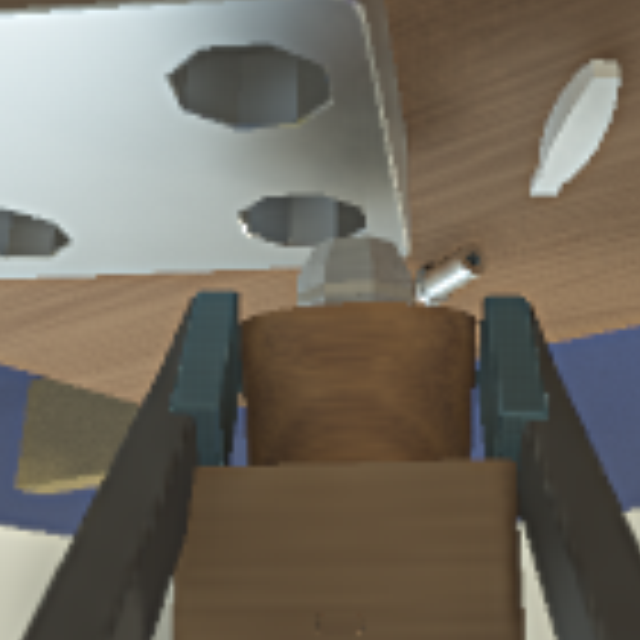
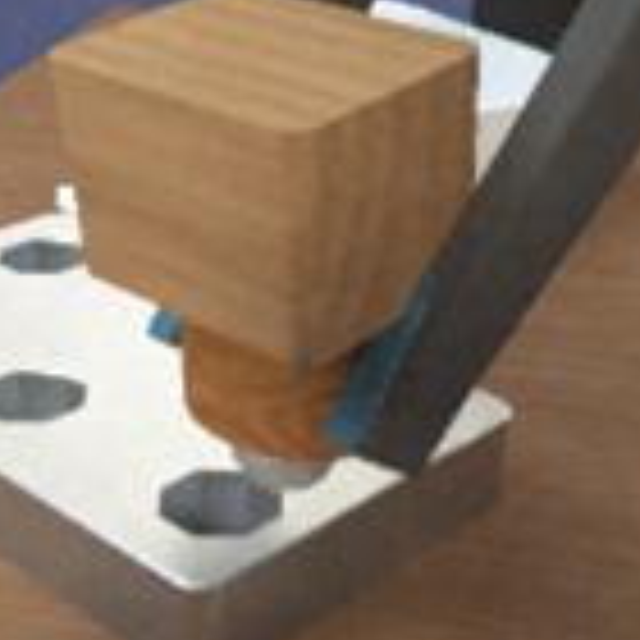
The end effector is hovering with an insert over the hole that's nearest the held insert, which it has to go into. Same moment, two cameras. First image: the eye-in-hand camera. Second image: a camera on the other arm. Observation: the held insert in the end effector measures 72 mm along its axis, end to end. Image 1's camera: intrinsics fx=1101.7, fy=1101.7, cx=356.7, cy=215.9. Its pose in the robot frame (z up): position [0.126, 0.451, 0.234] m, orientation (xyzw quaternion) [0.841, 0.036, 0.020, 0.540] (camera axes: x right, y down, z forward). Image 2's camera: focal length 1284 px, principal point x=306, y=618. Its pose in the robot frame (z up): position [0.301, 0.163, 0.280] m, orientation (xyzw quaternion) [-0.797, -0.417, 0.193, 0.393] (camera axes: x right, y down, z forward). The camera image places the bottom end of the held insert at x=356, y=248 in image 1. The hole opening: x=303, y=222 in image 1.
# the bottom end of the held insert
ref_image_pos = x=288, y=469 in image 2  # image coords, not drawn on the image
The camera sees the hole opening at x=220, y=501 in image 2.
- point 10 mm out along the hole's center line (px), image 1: x=301, y=273
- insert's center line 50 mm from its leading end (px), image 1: x=359, y=549
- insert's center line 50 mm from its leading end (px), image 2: x=271, y=201
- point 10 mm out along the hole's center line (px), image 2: x=219, y=454
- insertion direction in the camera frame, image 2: [-0.02, 0.79, 0.62]
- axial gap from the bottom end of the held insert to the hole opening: 8.5 mm
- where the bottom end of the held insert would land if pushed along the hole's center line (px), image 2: x=287, y=509
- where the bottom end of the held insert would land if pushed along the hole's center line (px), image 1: x=356, y=204
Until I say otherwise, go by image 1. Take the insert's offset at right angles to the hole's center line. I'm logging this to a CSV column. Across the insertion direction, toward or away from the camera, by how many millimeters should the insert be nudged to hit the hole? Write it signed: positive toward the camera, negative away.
-8.2
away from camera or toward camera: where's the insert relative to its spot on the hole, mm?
toward camera, 8.2 mm
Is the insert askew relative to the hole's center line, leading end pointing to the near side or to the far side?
near side
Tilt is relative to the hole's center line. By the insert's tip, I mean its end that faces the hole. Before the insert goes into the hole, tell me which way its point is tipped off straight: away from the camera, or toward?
Toward
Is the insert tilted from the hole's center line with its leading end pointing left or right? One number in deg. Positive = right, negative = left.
-1
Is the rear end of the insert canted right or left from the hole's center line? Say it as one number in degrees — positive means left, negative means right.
-1
